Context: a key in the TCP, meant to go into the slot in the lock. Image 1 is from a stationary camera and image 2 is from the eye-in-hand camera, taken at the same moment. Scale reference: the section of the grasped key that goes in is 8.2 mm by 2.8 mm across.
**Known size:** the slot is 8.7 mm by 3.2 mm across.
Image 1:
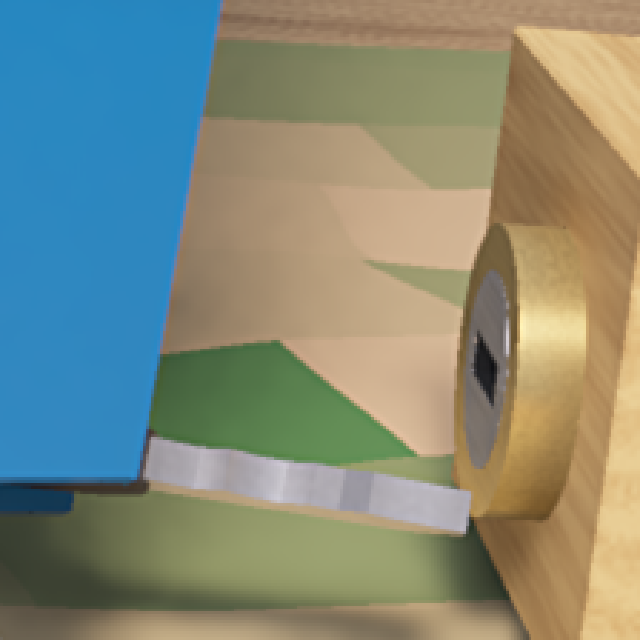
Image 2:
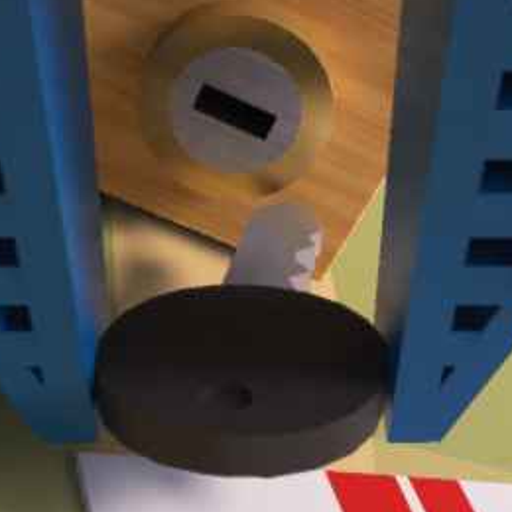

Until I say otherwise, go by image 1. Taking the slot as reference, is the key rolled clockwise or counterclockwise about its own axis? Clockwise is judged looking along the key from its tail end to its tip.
counterclockwise

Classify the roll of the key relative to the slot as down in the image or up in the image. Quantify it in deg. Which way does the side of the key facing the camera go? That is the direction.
up, 25°

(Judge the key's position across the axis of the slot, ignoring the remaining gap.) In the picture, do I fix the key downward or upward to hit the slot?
Fix it upward in the picture.

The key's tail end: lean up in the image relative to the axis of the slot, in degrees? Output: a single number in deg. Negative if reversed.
6

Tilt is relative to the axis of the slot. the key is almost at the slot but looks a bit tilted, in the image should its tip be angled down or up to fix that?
its tip should be angled up.

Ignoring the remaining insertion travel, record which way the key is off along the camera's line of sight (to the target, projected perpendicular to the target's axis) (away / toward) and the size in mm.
Toward, 7.8 mm

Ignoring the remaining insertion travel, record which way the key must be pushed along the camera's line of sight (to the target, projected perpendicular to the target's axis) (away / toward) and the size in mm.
Away, 7.8 mm

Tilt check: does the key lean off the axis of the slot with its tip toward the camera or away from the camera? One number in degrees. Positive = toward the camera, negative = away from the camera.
8

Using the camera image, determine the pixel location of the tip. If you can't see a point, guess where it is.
(467, 514)

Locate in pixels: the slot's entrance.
(485, 369)

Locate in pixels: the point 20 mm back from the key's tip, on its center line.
(177, 467)

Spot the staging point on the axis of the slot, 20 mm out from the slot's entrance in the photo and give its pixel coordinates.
(206, 352)

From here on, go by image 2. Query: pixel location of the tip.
(294, 214)

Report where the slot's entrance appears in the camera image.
(234, 112)

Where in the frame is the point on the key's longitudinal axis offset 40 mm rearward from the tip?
(226, 414)

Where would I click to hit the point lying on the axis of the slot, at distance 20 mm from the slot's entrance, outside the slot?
(222, 204)

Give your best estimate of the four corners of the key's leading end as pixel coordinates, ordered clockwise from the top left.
(283, 201), (306, 203), (305, 226), (283, 224)

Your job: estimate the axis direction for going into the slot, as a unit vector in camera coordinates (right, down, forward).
[0.05, -0.58, 0.81]

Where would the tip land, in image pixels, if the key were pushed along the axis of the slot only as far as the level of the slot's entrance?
(294, 204)

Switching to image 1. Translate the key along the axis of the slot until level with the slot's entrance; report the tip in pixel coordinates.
(499, 515)

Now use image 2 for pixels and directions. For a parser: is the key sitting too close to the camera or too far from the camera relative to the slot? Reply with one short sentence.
It is too far from the camera.

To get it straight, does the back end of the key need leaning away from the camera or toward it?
Away from the camera

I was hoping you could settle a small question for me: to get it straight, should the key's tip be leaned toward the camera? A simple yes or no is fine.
Yes
